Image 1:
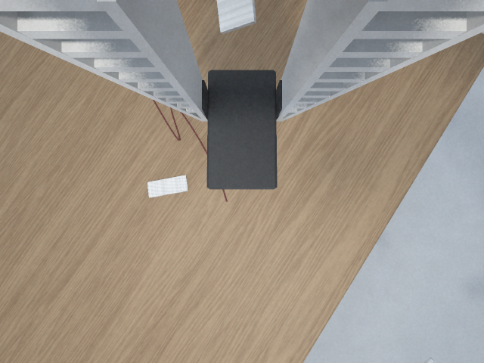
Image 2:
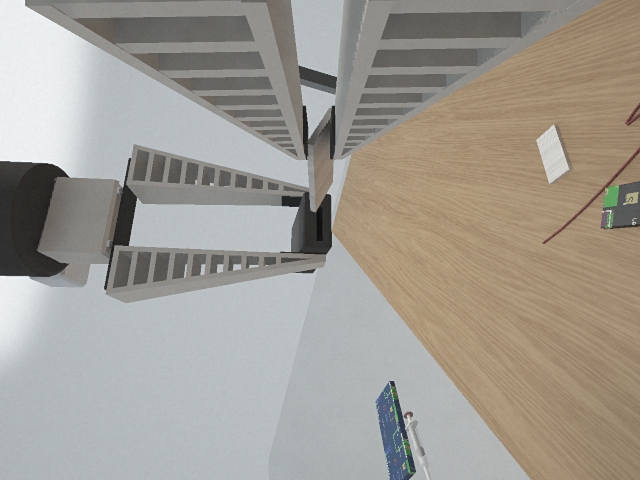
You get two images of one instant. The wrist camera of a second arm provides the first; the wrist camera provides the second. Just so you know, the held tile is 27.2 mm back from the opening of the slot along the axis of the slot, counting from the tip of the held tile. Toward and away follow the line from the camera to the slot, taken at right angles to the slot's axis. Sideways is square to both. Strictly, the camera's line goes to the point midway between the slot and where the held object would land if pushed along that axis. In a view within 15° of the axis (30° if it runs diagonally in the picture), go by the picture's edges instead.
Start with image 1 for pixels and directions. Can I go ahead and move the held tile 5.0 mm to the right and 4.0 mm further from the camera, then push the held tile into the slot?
No. Swing the held tile's tail end 6° to the right and 11° further from the camera, pivoting on its tip. Roll it 27° anticlockwise, as seen from its tail end. Then make that move, and push it straight in.
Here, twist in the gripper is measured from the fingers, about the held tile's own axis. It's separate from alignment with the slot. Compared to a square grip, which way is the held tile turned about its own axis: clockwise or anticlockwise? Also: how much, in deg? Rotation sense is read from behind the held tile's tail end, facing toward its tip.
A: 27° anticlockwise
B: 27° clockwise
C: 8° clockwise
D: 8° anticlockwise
B
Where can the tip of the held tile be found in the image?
x=238, y=27
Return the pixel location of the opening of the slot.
x=247, y=77
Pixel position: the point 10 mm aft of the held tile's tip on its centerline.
x=236, y=9
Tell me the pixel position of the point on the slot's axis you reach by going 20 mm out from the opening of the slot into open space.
x=246, y=44
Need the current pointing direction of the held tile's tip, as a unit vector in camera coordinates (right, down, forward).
[0.11, 0.99, 0.10]
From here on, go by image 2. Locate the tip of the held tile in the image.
x=321, y=196
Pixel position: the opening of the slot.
x=319, y=223
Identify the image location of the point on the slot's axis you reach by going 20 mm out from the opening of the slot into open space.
x=326, y=210
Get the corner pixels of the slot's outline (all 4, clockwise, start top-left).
x=316, y=206, x=322, y=207, x=322, y=241, x=316, y=240
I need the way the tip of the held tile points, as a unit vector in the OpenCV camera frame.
[0.01, 0.43, 0.90]
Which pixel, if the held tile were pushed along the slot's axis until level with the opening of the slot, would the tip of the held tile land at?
x=313, y=215
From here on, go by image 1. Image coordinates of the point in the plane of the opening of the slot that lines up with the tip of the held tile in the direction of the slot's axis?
x=238, y=74
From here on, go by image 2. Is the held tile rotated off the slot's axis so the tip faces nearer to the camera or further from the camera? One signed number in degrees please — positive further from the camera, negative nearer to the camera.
-1
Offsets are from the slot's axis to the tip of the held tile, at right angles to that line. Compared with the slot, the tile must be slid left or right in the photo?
Right
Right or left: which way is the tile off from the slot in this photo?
It's off to the left.
